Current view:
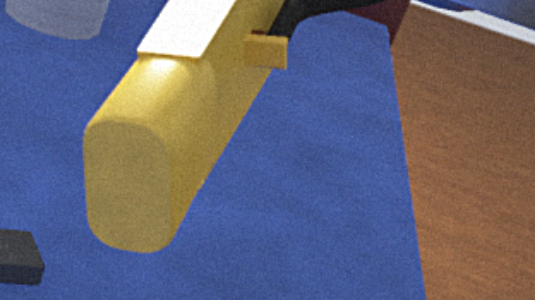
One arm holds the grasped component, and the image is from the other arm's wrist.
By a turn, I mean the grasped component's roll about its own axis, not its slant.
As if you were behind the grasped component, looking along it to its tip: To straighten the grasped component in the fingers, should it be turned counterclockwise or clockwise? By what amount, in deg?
counterclockwise, 17 deg
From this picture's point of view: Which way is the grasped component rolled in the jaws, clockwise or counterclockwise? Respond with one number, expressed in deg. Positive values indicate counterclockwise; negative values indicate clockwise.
17
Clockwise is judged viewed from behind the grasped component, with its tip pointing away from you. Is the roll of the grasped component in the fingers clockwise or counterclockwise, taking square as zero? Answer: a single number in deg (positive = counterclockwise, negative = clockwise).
-17
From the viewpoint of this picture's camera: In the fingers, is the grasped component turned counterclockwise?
yes
